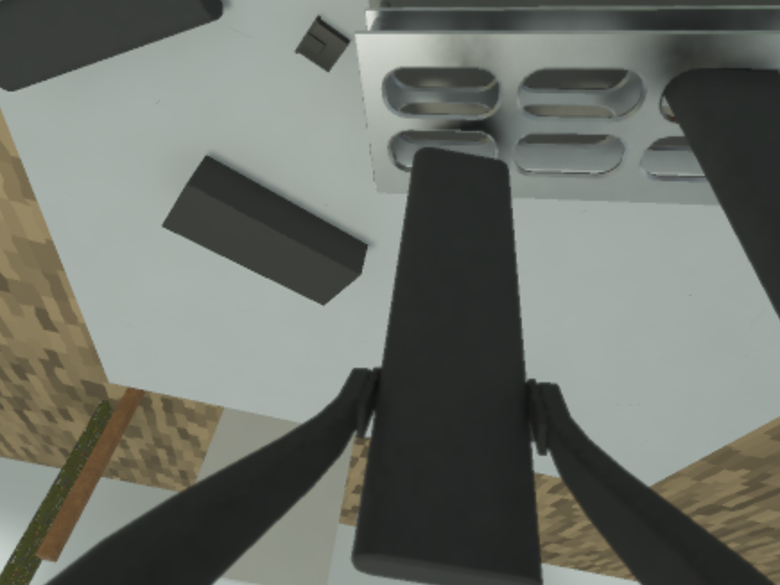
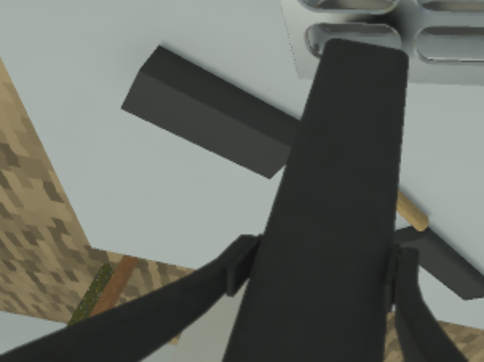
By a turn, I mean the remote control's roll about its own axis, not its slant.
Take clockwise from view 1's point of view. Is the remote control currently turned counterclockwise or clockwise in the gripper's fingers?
Clockwise

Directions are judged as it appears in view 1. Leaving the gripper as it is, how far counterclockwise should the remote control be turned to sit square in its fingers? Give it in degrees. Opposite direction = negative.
12

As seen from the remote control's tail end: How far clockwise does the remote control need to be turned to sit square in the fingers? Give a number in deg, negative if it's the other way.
-12
